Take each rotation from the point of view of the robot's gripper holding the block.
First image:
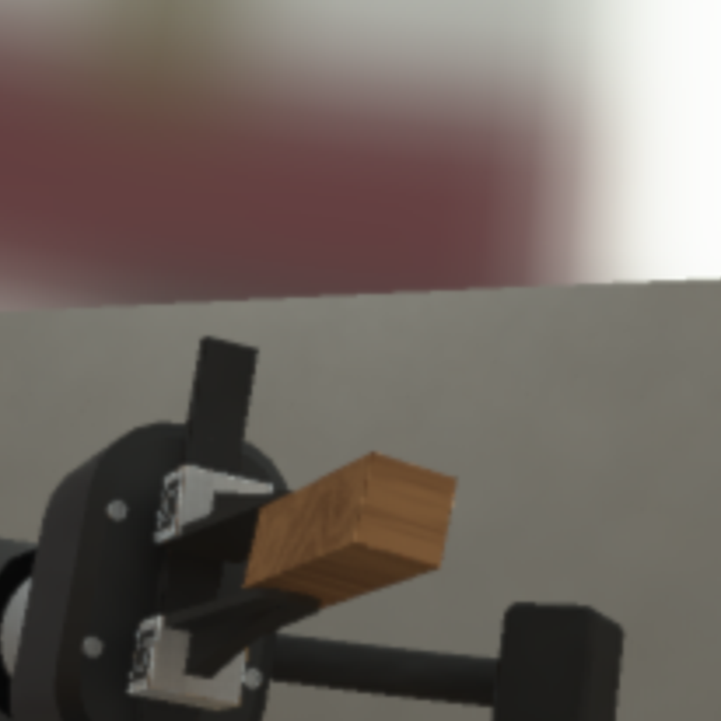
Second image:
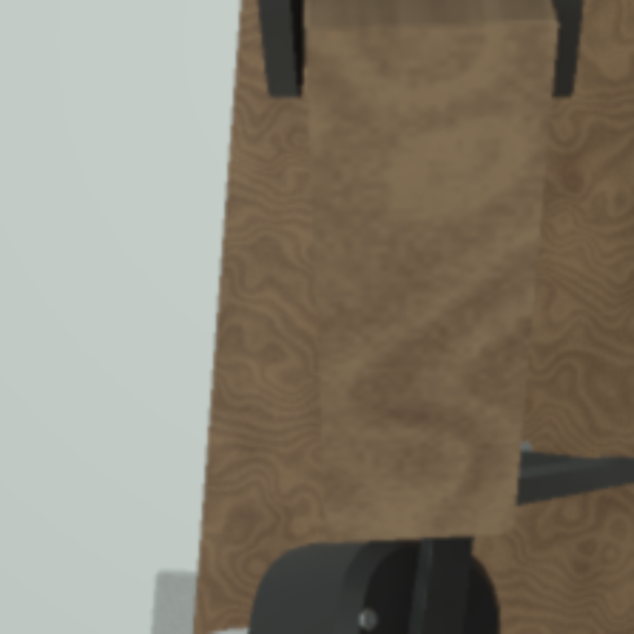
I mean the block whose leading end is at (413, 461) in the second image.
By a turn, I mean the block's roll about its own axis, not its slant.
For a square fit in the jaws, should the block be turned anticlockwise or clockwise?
Clockwise

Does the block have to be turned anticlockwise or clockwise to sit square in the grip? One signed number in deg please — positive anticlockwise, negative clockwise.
-4.0
